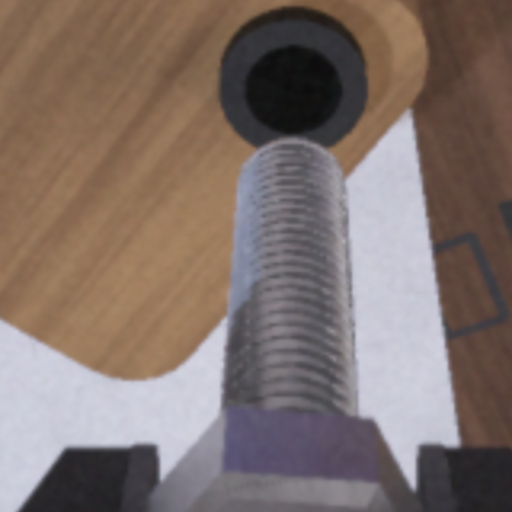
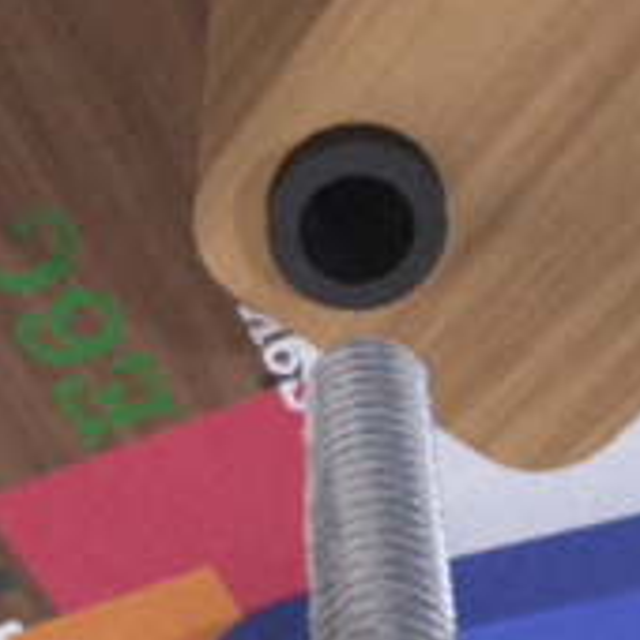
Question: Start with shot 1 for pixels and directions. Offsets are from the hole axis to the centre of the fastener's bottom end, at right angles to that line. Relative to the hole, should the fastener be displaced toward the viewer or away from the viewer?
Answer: Away from the viewer
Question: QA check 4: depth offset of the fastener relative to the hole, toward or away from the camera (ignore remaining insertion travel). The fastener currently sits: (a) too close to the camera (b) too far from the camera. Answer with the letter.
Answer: a
